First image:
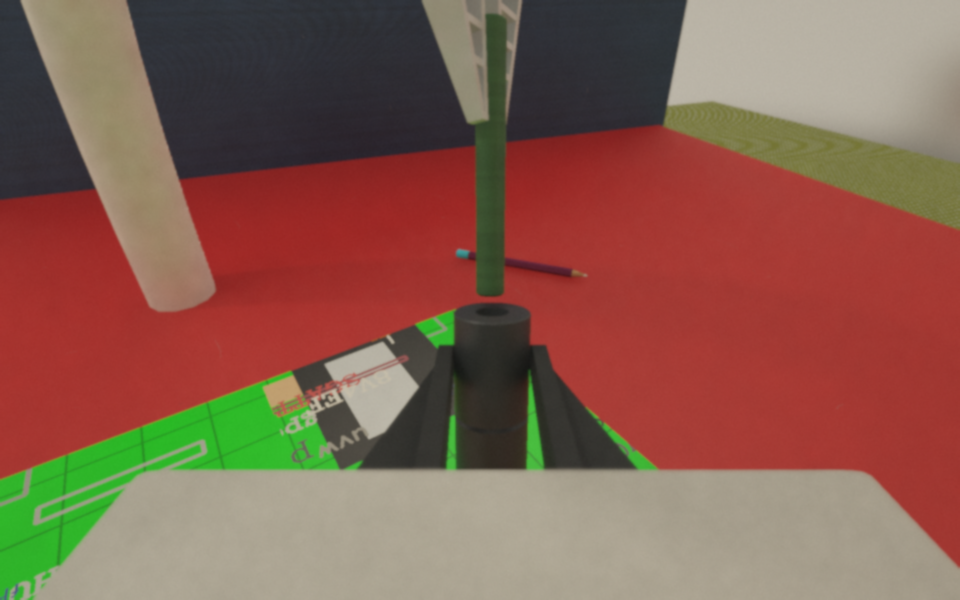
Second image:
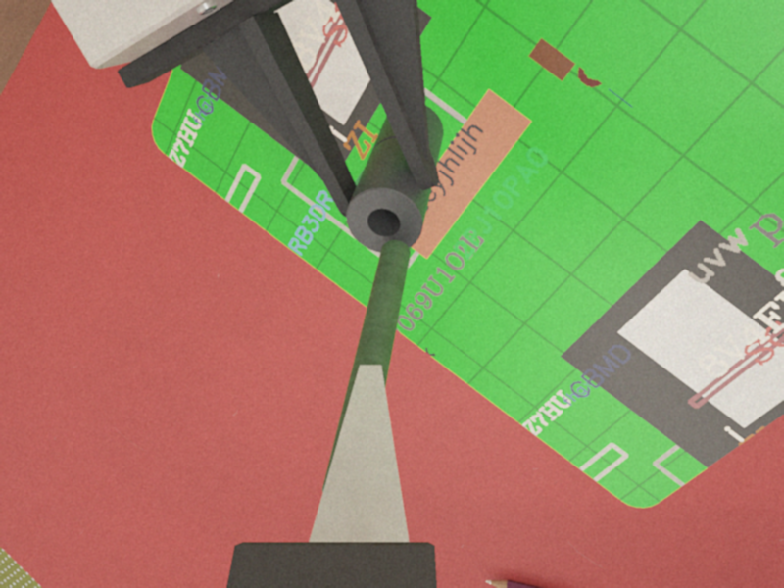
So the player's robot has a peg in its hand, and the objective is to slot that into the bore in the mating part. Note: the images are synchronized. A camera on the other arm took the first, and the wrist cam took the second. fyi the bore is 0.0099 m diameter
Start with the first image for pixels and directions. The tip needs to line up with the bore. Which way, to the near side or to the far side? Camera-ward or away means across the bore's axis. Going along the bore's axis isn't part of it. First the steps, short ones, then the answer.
The first image: tip at (490, 294), bore at (492, 311)
The second image: tip at (396, 250), bore at (383, 222)
Let g be the gap along the axis, d the offset away from the first image's camera, and s the offset to the right in the first image
s ≈ -0.6 mm
In the first image it looks 5.2 mm out along the axis: 0.96 g + 0.27 d = 5.2
In the second image it looks 5.9 mm across the axis (right is positive): 0.66 d - 0.75 s = 5.9
Solving: g = 3.1 mm, d = 8.3 mm
So: Near side
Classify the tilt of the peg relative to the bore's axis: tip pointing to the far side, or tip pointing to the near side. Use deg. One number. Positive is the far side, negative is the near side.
-3
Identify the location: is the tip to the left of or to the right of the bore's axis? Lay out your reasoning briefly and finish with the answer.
Tip at (490, 294), bore at (492, 311)
Gap along the axis ≈ 3.1 mm
Pushed straight in, it lands at (490, 304)
Its miss has a component of 2.1 px left
Scale that way ≈ 3.32 px/mm
Offset = 2.1 / 3.32 = 0.6 mm
So: Left
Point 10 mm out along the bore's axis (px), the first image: (492, 278)
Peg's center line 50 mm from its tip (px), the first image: (490, 123)
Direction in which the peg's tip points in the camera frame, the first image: [0.00, 0.98, 0.20]
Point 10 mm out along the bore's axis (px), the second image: (377, 242)
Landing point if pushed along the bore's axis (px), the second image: (397, 244)
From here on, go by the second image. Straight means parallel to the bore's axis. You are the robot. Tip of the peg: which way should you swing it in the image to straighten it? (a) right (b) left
a
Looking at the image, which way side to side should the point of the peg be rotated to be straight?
Right
